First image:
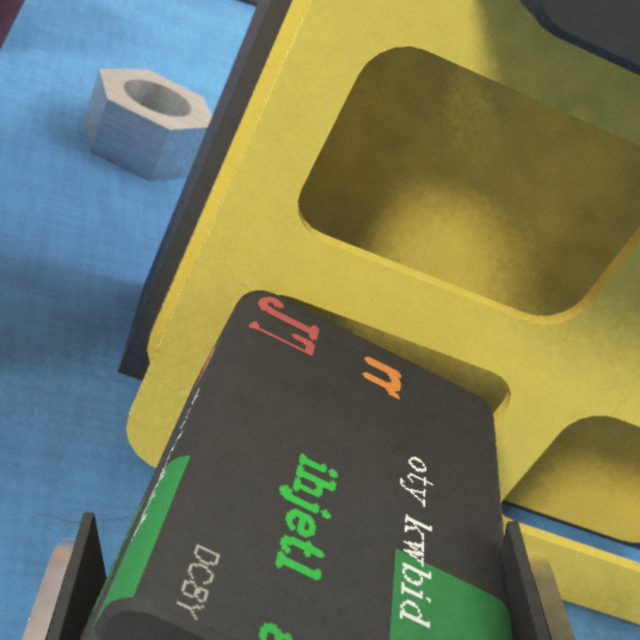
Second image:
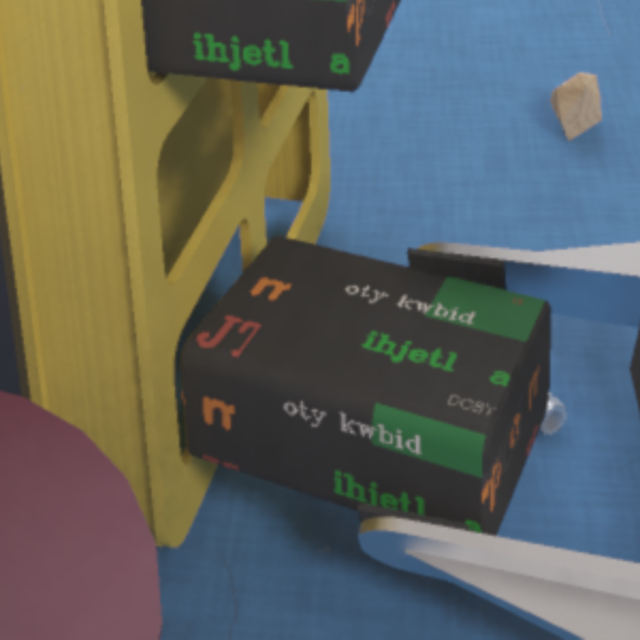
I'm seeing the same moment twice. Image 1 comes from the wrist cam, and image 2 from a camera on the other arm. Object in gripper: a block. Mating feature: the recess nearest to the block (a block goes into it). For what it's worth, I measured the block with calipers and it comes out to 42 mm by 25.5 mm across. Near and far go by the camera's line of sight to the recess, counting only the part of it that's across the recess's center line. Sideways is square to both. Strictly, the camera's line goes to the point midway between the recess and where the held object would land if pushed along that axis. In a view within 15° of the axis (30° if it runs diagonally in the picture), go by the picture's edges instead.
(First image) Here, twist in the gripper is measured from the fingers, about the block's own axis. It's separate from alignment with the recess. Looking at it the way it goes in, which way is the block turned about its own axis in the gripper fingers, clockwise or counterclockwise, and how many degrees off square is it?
26° clockwise
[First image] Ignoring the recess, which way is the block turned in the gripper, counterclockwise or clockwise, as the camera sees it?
It's turned clockwise in the gripper.
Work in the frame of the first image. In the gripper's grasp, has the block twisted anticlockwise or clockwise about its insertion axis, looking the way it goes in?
Clockwise
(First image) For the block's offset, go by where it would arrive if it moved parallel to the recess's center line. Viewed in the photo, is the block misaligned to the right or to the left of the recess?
Left
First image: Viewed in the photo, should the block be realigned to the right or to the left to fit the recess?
Right
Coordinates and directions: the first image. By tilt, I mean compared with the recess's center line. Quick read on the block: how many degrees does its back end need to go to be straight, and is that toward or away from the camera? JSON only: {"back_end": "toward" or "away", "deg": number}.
{"back_end": "away", "deg": 5}
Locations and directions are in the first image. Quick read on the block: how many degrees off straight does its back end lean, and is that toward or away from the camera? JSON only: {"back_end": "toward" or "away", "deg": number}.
{"back_end": "toward", "deg": 5}
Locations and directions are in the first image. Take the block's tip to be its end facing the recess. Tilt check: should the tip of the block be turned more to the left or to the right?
left
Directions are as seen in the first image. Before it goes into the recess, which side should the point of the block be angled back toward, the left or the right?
It should be angled back toward the left.
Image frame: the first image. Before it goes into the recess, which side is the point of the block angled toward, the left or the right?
It's angled toward the right.
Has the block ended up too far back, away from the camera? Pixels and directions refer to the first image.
No
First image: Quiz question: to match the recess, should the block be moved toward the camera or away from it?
Away from it
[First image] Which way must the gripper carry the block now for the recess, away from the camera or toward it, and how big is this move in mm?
Away from the camera, 4.7 mm.
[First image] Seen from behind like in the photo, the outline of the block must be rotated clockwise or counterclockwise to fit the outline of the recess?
counterclockwise
